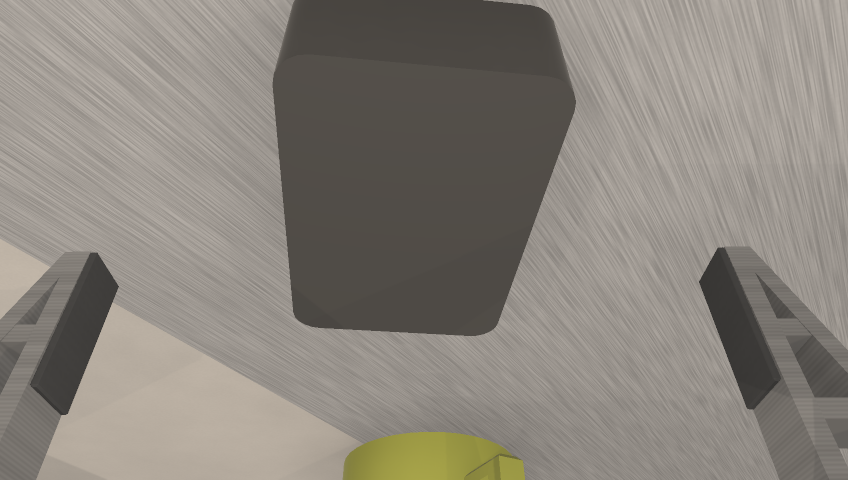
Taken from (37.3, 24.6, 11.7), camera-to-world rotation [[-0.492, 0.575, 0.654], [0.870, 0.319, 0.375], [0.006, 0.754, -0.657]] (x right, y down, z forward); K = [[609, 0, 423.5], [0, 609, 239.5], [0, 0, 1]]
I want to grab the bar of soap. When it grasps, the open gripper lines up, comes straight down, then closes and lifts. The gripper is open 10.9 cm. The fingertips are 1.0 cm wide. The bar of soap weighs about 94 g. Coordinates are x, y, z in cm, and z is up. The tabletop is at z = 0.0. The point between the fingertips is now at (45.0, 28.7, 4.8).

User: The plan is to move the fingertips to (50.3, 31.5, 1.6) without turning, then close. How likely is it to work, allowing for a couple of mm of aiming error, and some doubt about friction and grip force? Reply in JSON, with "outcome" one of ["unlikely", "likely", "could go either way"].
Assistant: {"outcome": "unlikely"}

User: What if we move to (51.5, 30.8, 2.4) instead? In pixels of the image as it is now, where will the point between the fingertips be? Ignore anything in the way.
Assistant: (365, 345)

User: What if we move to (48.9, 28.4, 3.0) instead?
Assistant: (323, 294)

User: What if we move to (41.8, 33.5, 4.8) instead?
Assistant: (731, 252)

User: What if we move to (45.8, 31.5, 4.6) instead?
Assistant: (508, 323)

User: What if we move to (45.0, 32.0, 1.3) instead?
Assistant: (533, 193)

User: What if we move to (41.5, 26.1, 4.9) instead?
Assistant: (365, 64)

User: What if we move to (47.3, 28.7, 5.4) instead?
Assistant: (353, 352)
